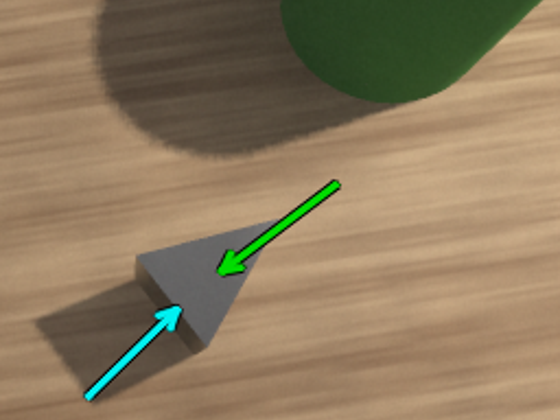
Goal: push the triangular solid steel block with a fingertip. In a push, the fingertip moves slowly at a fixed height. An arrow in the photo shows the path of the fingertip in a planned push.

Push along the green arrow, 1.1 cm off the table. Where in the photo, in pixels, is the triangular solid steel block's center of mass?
(200, 284)

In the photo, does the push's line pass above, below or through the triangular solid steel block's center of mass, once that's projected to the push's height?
Through it

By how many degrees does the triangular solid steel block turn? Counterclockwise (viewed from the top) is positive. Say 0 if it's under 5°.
0
